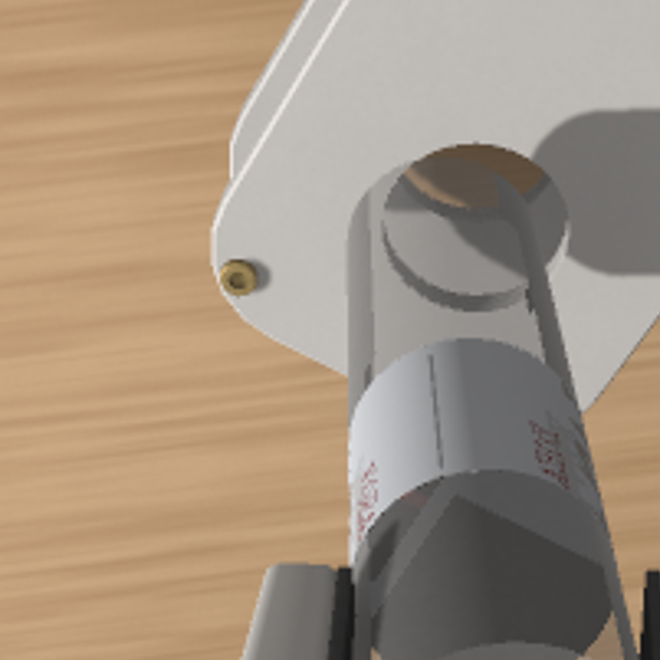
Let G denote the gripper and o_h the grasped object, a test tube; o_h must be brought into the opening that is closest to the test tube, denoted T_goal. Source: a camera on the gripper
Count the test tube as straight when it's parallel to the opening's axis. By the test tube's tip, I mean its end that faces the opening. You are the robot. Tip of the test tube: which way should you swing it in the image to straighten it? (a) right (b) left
a
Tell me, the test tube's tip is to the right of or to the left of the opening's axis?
left
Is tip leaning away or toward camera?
away
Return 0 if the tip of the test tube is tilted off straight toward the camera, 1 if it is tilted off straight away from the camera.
1
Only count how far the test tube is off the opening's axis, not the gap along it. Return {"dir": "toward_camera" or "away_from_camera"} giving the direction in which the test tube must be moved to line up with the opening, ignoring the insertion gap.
{"dir": "away_from_camera"}
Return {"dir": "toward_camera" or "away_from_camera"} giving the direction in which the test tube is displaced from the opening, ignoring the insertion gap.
{"dir": "toward_camera"}
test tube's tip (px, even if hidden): [442, 244]
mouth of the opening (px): [476, 230]
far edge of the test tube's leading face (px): [444, 322]
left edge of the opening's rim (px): [381, 229]
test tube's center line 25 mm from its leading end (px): [455, 345]
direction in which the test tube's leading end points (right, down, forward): [-0.16, -0.51, 0.85]
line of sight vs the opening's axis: 27 deg
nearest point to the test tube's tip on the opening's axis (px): [477, 284]
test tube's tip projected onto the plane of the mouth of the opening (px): [443, 191]
